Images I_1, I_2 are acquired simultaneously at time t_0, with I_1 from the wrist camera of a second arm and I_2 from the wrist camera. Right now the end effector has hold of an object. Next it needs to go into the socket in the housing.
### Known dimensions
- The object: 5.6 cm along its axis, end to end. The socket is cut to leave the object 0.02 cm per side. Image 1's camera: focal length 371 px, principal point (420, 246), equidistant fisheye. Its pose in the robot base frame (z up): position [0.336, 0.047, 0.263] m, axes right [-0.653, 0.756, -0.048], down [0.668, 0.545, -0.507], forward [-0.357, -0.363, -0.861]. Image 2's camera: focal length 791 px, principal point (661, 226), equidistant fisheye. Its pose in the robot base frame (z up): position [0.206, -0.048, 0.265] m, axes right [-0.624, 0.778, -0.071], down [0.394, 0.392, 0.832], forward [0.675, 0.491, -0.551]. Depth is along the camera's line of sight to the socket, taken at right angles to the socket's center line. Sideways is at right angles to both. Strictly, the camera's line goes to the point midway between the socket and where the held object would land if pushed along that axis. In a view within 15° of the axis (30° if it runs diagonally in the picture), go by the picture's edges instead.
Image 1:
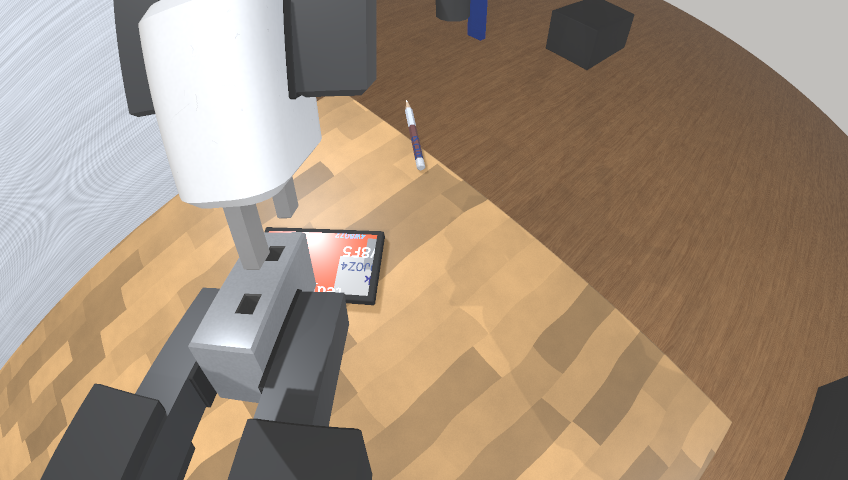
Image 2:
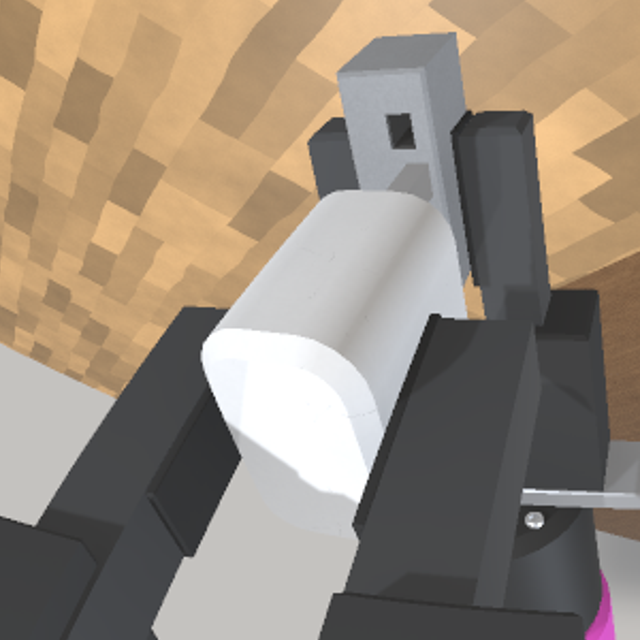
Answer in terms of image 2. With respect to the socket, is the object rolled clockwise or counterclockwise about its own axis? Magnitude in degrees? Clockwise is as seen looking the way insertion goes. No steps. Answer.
clockwise, 2 degrees

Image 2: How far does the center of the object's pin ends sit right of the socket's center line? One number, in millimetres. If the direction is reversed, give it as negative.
8.1

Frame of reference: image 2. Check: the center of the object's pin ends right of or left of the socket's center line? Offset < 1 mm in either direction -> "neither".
right

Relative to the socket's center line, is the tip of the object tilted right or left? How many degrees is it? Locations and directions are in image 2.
right, 2 degrees

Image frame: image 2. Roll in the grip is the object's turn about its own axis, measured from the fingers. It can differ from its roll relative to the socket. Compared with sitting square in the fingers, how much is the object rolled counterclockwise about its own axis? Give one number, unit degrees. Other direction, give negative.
0
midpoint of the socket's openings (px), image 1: (261, 276)
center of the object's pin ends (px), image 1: (274, 235)
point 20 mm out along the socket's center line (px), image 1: (243, 212)
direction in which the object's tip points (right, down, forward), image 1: [0.04, 0.83, 0.56]
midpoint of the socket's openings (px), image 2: (410, 182)
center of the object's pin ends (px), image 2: (429, 232)
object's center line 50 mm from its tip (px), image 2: (316, 426)
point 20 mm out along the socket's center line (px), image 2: (376, 235)
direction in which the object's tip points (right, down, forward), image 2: [0.08, -0.51, 0.86]
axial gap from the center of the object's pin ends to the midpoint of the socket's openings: 14.9 mm
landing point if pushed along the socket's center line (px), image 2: (451, 192)
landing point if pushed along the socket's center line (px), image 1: (286, 282)

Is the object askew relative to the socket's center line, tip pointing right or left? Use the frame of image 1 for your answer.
right

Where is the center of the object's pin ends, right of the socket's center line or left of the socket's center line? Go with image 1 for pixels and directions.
right

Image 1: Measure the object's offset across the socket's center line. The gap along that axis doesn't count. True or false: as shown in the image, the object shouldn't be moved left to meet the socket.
False
